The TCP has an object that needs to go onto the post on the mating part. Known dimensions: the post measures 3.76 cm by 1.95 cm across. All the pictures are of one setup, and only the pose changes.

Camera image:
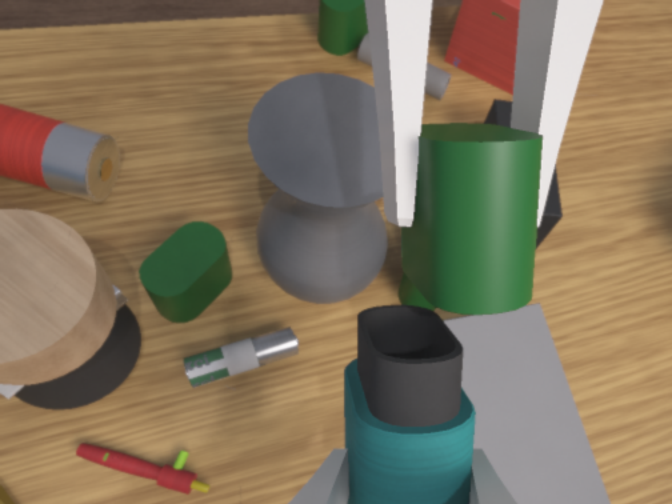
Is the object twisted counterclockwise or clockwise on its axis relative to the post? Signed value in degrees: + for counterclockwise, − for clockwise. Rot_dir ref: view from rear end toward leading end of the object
3
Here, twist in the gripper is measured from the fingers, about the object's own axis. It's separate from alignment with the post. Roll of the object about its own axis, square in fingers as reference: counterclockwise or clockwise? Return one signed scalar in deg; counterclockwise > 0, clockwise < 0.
1
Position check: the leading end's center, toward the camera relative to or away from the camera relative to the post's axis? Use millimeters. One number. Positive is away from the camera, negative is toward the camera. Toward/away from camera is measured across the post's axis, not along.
8.1
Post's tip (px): (406, 330)
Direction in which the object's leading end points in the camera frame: [0.01, 0.92, 0.40]

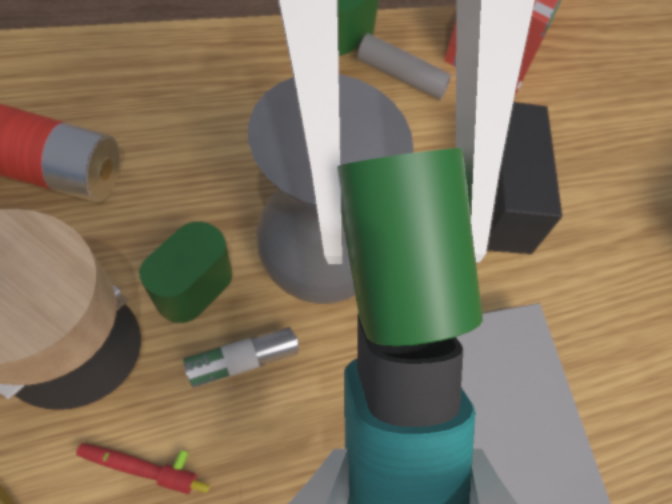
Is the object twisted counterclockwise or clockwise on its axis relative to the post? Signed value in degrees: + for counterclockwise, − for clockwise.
-2
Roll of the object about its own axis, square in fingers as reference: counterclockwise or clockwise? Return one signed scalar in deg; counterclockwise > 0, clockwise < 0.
0
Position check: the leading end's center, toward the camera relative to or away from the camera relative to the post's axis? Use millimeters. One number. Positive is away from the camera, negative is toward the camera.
-3.4
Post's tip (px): (406, 330)
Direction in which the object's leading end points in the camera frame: [0.14, 0.96, 0.24]

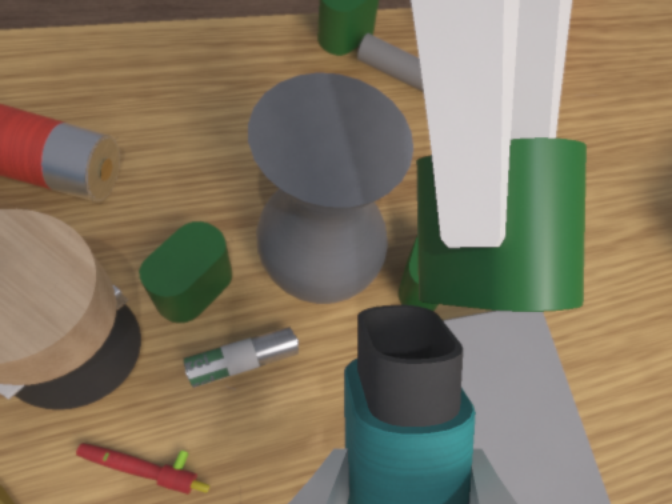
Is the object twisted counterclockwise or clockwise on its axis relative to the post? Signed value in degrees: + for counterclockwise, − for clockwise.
25
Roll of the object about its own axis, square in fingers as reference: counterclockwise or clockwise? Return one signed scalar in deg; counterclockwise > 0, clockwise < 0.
-27
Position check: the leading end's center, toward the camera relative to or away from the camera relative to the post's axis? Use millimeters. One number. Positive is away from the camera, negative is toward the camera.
5.9
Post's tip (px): (406, 330)
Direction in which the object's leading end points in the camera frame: [0.02, 0.99, 0.13]

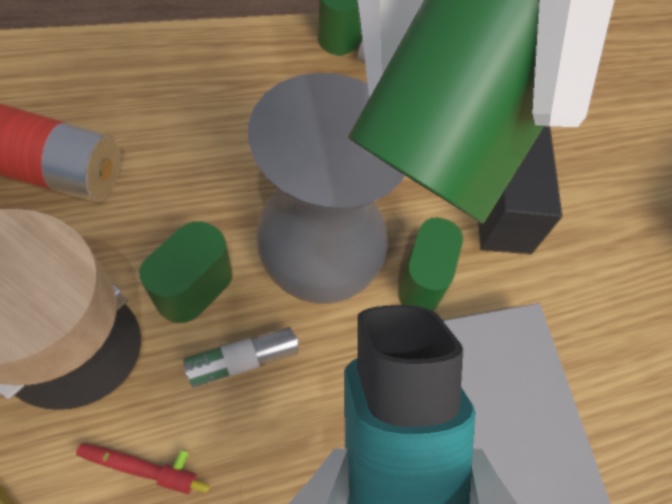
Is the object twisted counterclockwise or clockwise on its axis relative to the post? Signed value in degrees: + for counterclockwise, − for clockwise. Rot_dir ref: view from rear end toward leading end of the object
-35
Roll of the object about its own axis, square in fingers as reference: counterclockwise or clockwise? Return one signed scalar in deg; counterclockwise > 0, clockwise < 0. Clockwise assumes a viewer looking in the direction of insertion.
22
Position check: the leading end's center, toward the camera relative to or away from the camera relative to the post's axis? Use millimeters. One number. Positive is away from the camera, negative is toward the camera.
-7.8
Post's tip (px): (406, 330)
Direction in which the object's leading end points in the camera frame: [-0.52, 0.83, 0.18]

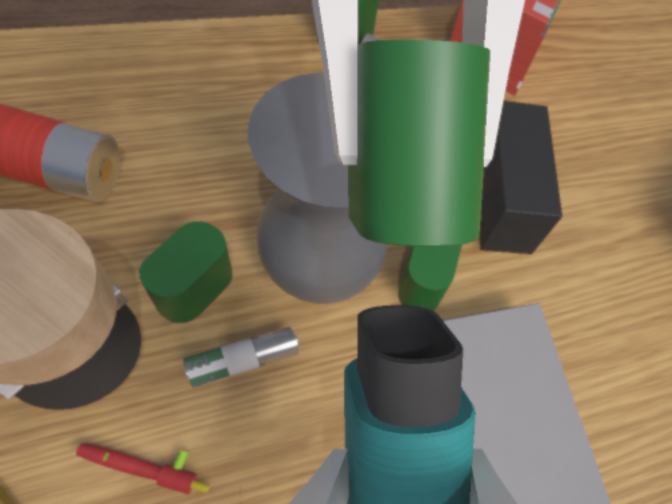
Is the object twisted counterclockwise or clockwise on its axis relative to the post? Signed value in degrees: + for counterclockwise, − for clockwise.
0
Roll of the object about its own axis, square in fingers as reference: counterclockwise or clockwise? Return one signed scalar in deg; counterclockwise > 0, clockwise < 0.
0
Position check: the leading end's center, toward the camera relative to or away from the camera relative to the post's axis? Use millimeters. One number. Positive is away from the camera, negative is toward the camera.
0.0
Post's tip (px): (406, 330)
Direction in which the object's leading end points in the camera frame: [-0.03, 0.95, 0.32]

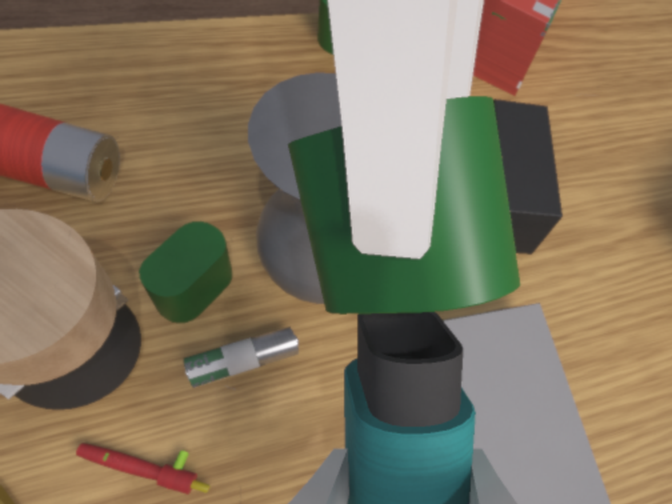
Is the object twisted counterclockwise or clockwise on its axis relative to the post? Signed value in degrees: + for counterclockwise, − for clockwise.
42
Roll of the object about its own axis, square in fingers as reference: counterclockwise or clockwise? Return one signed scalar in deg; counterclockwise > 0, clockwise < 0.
-24
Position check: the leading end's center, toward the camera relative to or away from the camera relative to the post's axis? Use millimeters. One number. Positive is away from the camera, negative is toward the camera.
-12.1
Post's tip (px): (406, 330)
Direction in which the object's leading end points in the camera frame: [0.18, 0.96, 0.22]

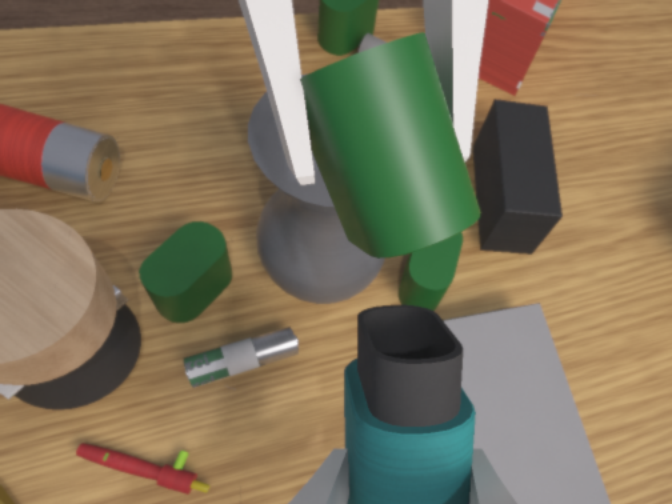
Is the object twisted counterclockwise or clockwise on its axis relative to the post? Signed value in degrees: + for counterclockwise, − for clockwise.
6
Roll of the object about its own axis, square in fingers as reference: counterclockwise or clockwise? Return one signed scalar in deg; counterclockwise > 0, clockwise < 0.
0
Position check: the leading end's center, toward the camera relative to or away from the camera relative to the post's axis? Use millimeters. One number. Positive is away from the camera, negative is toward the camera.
0.0
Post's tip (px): (406, 330)
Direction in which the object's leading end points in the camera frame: [0.33, 0.87, 0.37]

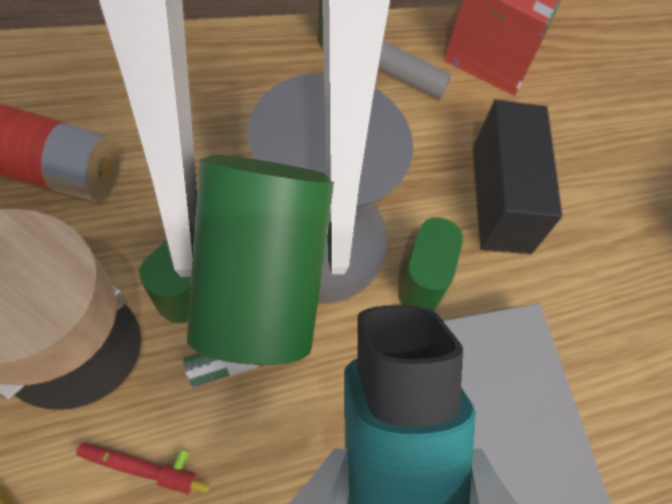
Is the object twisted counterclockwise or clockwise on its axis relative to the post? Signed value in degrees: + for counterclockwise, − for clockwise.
0
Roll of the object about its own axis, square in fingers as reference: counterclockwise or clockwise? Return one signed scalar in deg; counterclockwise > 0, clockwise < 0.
0
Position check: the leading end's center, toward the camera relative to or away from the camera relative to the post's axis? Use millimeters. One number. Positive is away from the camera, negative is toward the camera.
-1.9
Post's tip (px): (406, 330)
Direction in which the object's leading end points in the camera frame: [-0.18, 0.95, 0.27]
